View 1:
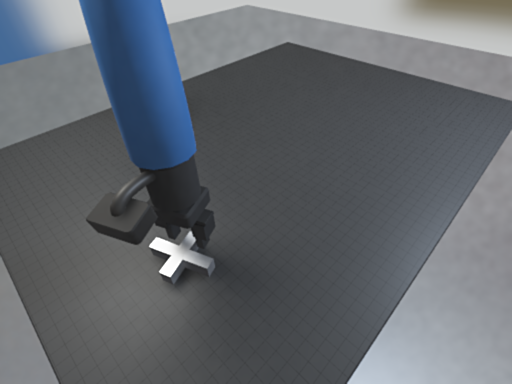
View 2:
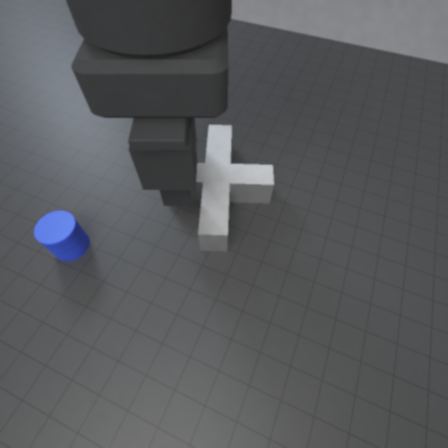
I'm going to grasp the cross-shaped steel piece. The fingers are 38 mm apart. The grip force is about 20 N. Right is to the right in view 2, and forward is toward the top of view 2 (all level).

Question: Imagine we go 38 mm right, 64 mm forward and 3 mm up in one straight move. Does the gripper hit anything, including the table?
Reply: No
